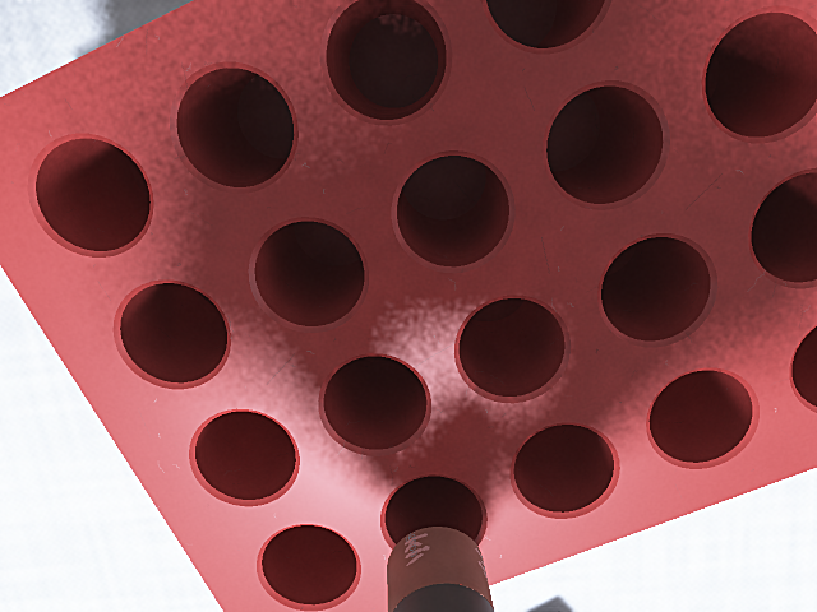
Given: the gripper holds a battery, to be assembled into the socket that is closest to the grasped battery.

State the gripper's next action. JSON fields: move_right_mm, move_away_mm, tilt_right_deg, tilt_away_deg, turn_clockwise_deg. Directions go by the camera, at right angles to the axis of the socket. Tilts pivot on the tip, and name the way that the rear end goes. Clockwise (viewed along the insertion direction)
{"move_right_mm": 0.1, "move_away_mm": -5.7, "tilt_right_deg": -3, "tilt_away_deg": 0, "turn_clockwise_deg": 0}
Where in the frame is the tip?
[435, 566]
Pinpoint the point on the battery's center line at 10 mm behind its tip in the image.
[439, 599]
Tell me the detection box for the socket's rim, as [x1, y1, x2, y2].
[384, 478, 482, 562]
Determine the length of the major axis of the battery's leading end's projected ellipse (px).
97 px
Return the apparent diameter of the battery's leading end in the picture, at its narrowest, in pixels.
80 px
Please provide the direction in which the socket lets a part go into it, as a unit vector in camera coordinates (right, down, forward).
[0.00, -0.31, 0.95]
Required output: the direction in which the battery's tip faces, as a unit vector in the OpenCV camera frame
[-0.05, -0.31, 0.95]
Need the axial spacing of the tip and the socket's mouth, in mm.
8.2 mm
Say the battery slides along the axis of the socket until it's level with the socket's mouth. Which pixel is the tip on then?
[434, 542]
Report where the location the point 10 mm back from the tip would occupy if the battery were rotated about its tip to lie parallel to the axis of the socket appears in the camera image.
[436, 599]
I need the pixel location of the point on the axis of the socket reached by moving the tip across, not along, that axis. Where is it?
[434, 544]
